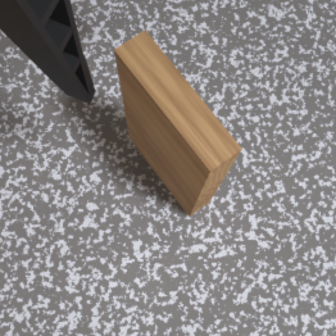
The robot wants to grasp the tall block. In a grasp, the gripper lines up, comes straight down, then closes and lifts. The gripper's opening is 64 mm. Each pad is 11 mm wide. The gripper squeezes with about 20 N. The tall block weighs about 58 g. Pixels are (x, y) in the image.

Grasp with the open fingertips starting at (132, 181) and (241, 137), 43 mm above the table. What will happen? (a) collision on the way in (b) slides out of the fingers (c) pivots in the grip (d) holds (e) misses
d
